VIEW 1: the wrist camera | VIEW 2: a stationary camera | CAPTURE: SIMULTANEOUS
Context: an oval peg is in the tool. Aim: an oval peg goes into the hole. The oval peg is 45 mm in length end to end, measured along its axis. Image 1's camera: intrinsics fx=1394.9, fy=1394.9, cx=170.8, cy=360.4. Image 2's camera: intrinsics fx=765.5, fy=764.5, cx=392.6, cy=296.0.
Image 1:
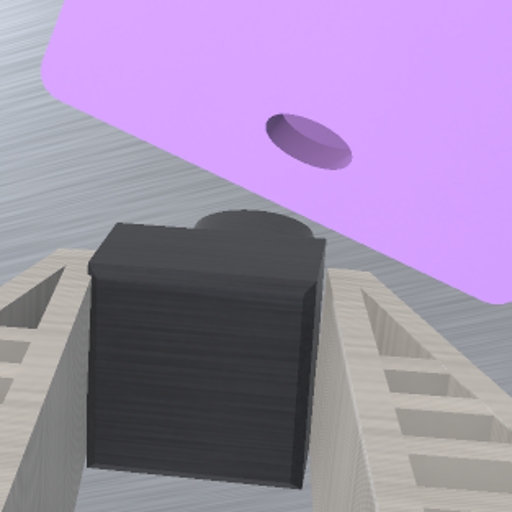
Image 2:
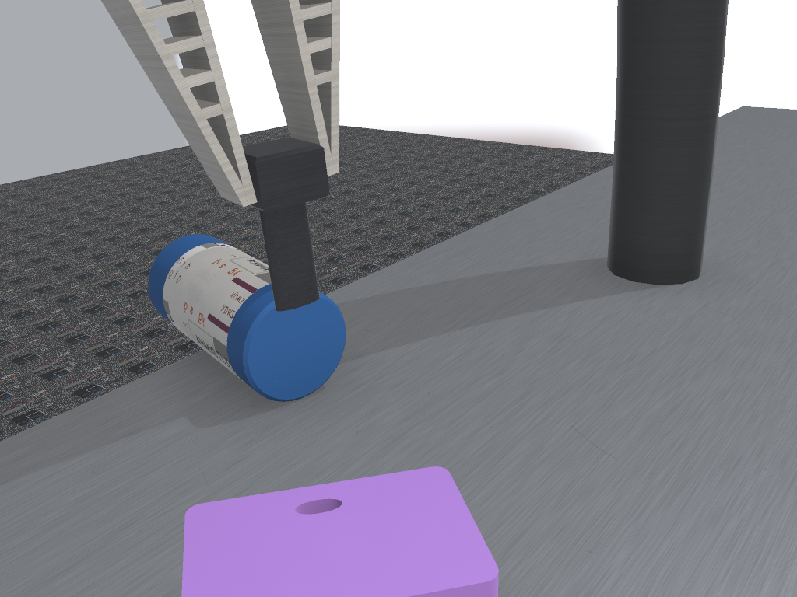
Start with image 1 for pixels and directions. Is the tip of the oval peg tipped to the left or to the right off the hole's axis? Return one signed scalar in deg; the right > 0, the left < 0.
-3
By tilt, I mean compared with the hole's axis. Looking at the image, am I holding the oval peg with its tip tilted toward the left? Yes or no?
Yes
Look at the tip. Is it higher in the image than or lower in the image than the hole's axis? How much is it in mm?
Higher, 3.9 mm
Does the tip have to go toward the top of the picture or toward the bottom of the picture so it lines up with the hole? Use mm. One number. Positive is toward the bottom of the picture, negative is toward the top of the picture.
3.9
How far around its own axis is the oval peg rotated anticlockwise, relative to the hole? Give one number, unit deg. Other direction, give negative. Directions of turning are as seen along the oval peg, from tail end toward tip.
21
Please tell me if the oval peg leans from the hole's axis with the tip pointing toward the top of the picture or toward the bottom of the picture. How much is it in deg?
Up, 2°
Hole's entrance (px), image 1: x=308, y=141
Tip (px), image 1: x=253, y=233
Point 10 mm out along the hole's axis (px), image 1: x=300, y=154
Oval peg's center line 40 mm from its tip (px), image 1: x=203, y=361
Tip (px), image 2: x=298, y=303
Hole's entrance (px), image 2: x=318, y=506
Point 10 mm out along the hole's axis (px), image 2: x=316, y=480
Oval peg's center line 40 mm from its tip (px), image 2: x=276, y=164
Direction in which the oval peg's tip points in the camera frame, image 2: [0.10, 0.92, 0.38]
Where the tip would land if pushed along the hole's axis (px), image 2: x=315, y=516
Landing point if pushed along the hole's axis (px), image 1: x=330, y=118
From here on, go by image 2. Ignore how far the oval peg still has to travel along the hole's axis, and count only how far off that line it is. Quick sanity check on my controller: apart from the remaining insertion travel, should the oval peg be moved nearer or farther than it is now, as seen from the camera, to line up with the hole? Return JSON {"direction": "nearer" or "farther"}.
{"direction": "farther"}
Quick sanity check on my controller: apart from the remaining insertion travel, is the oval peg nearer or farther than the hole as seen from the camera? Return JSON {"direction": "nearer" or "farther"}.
{"direction": "nearer"}
